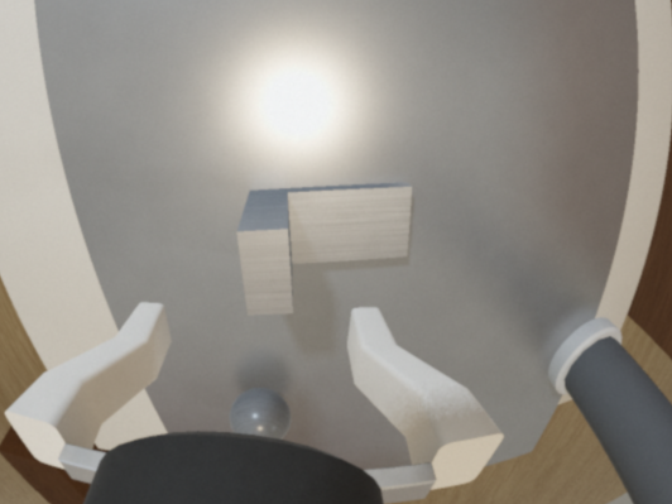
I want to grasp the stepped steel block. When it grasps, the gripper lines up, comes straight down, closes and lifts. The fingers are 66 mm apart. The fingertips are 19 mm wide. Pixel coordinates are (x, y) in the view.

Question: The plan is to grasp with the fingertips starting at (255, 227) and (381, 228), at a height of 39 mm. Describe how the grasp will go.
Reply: A finger hits the stepped steel block on the way in.
